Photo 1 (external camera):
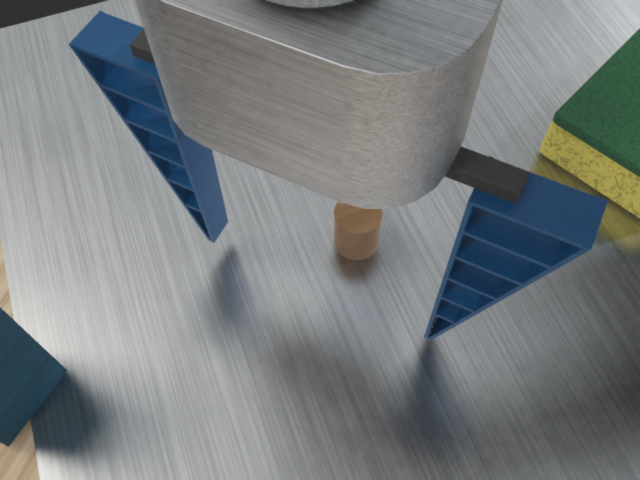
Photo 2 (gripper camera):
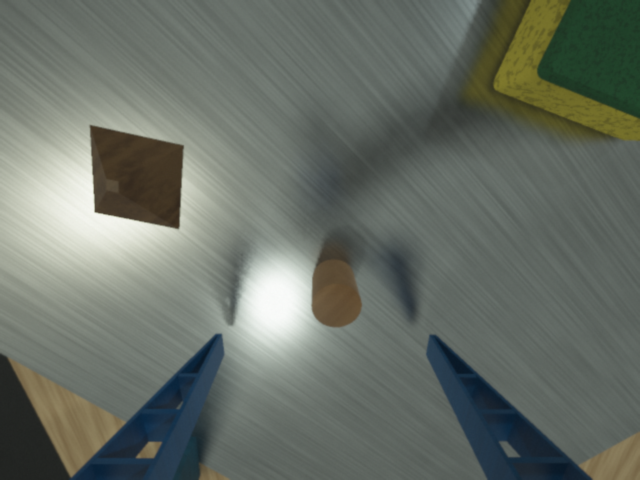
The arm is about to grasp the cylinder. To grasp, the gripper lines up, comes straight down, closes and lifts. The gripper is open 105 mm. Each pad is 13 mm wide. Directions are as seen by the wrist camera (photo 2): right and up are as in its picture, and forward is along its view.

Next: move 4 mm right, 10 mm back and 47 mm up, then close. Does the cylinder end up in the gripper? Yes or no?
No
